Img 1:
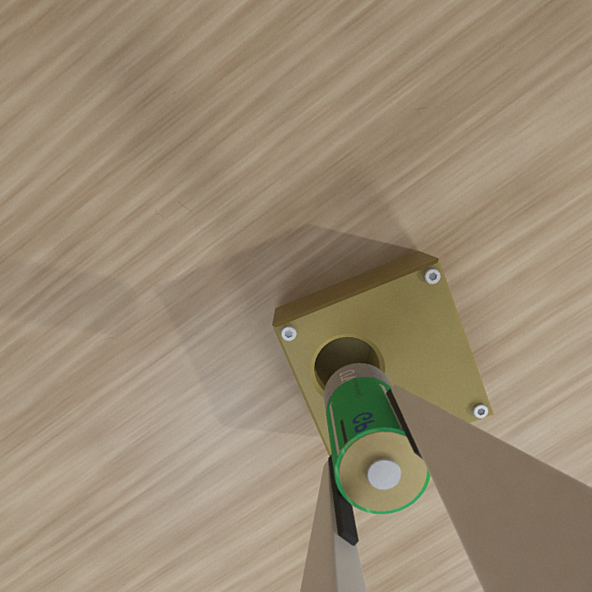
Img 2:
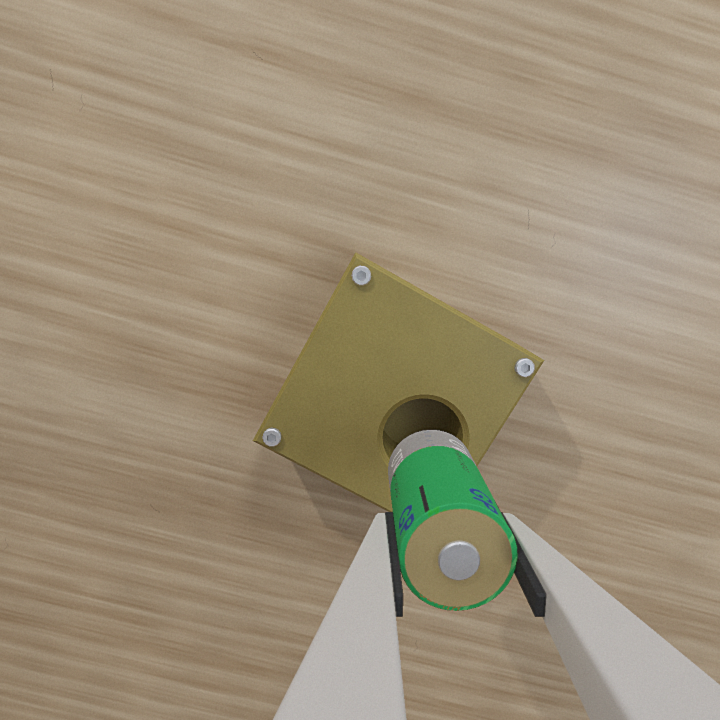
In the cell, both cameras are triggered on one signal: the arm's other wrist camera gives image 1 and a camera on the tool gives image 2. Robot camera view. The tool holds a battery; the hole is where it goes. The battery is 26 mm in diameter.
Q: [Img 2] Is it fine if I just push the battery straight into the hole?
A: Yes. It's lined up and straight, so push it straight in.
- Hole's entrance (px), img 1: (347, 370)
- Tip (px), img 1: (358, 395)
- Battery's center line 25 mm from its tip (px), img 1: (368, 427)
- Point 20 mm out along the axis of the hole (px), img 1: (353, 388)
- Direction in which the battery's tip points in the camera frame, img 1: [0.00, -0.20, 0.98]
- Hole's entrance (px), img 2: (423, 439)
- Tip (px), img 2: (430, 470)
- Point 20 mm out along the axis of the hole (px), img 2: (430, 459)
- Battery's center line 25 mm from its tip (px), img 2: (442, 507)
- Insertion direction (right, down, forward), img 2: [0.00, -0.19, 0.98]
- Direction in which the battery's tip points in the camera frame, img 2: [0.00, -0.20, 0.98]
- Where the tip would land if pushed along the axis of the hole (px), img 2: (420, 438)
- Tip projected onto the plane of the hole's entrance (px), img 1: (349, 368)
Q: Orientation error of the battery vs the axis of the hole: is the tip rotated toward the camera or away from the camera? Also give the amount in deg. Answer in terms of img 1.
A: 0 deg
